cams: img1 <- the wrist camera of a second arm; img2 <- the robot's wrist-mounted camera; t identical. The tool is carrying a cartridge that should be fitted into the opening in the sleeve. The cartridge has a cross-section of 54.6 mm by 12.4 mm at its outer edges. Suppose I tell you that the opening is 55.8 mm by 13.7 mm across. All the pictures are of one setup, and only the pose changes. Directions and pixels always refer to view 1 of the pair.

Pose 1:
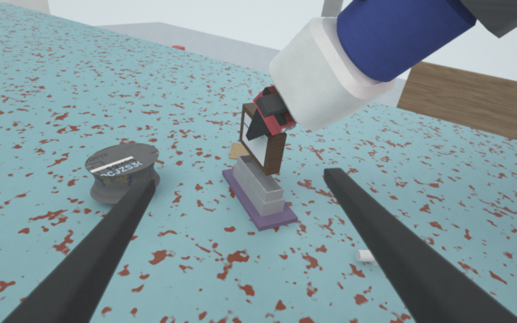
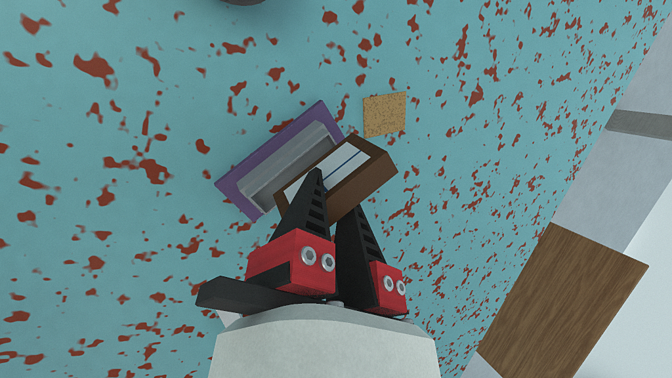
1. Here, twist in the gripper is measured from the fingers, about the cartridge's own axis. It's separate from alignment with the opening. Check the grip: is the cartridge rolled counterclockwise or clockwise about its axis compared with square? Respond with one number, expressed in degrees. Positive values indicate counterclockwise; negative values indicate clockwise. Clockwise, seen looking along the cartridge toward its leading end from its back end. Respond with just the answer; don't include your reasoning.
-19.6
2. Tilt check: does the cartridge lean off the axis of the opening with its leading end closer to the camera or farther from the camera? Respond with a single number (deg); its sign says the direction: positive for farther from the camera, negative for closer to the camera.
5.4
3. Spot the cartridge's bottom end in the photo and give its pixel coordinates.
[257, 155]
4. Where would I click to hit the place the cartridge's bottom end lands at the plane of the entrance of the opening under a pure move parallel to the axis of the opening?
[256, 165]
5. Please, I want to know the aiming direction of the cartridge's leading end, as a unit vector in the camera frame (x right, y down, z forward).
[-0.11, 0.80, 0.59]

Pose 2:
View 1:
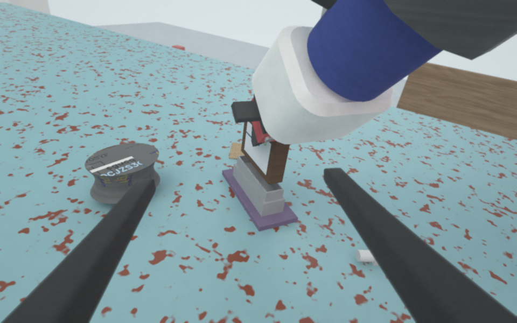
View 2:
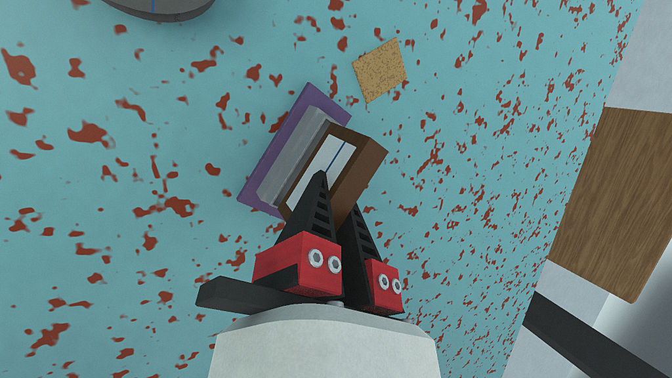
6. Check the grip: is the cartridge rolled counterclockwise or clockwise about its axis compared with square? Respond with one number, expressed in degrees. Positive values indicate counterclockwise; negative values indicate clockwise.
0.0
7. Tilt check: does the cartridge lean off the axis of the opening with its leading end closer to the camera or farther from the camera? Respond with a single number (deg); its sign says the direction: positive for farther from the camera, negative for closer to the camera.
0.0
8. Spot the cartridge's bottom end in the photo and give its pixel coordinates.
[260, 165]
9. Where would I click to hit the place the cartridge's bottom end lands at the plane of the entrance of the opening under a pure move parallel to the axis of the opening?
[259, 171]
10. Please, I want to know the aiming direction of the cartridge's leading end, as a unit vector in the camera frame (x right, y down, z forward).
[-0.12, 0.85, 0.51]

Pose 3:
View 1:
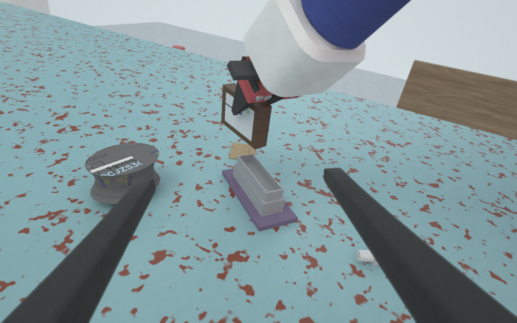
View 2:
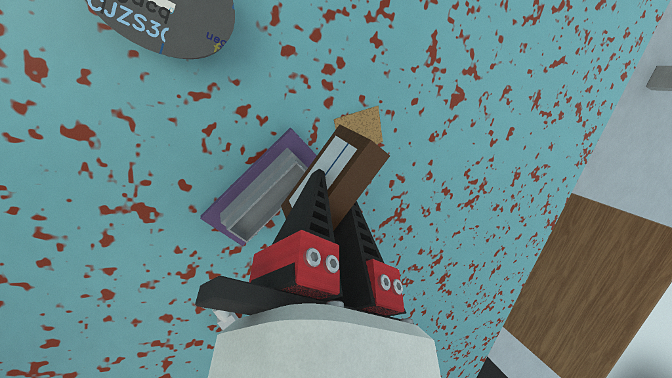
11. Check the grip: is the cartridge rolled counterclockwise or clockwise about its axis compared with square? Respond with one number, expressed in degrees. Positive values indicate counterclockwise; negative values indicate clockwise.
-2.1
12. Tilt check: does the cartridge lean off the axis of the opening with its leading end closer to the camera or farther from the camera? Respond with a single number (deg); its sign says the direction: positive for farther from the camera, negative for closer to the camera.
3.4
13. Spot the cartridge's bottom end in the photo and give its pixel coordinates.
[242, 133]
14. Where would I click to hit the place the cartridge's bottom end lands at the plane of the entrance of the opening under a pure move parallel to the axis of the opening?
[240, 152]
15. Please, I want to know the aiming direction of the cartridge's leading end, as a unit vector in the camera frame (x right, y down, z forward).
[-0.10, 0.82, 0.56]

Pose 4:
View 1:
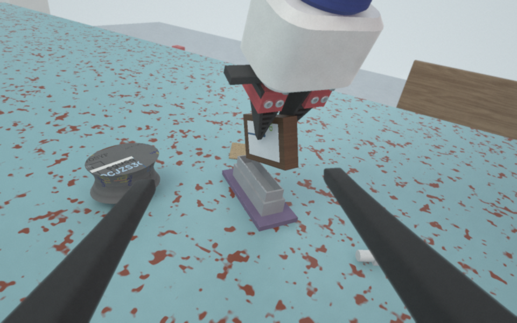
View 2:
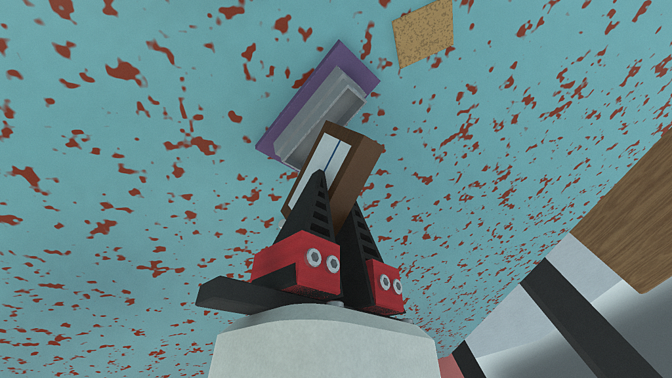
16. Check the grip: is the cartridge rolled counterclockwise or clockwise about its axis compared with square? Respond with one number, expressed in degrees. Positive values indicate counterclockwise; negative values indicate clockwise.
6.0
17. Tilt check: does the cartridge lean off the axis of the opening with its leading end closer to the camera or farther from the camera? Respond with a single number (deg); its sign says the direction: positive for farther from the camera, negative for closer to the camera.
-16.1
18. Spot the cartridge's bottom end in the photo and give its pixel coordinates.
[270, 162]
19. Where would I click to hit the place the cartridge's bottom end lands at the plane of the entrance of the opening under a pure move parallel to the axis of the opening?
[266, 181]
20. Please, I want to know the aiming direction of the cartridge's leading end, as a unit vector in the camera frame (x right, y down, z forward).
[0.06, 0.97, 0.24]

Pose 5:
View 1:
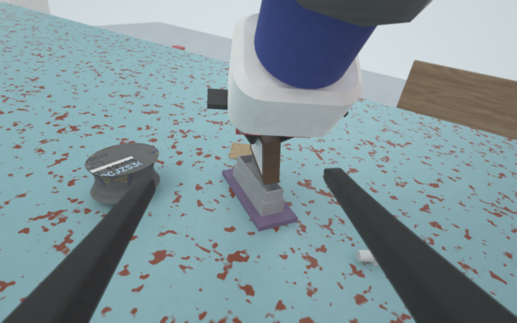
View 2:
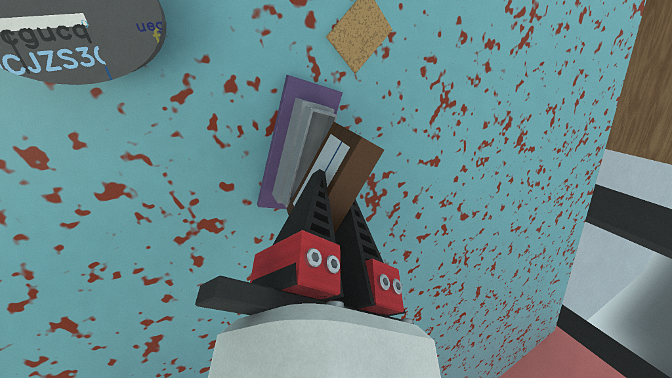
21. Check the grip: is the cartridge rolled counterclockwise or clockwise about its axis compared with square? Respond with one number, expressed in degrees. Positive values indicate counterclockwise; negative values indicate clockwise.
6.1
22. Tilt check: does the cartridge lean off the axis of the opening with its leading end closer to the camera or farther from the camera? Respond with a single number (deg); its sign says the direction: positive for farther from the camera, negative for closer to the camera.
3.9
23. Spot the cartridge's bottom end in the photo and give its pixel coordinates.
[263, 164]
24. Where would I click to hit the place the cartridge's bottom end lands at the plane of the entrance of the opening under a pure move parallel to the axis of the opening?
[262, 172]
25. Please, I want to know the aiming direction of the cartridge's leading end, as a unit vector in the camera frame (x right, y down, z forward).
[0.01, 0.83, 0.56]

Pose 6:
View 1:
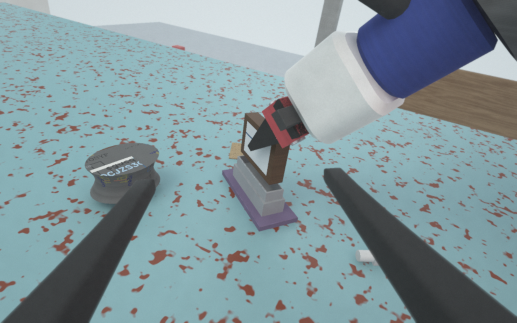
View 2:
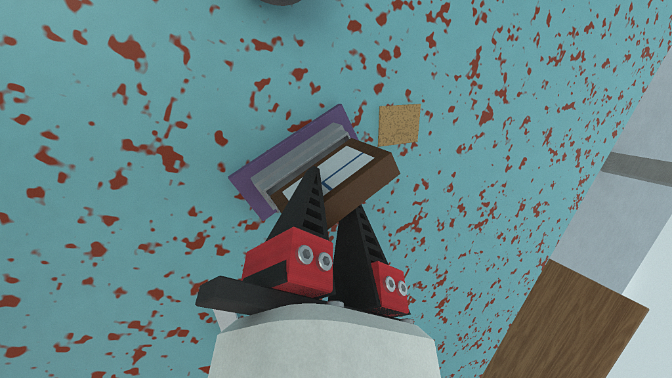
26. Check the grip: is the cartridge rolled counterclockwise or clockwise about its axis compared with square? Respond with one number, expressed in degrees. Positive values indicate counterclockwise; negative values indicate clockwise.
-25.3
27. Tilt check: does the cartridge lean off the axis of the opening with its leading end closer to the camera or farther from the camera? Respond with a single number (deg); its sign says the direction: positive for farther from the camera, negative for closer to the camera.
0.0
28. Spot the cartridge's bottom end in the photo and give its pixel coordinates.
[260, 165]
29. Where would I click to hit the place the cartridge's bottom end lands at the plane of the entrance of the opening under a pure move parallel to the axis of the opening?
[259, 171]
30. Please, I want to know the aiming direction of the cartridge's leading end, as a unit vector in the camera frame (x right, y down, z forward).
[-0.12, 0.85, 0.51]
